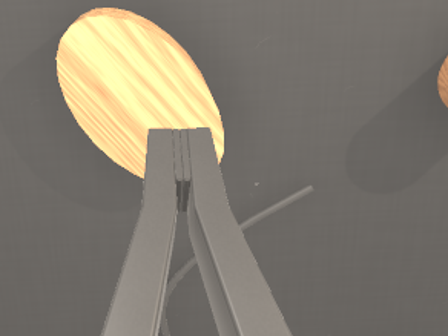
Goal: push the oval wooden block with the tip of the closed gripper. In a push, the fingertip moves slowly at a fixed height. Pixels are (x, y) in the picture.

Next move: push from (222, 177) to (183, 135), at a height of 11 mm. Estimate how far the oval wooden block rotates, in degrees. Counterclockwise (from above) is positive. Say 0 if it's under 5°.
0
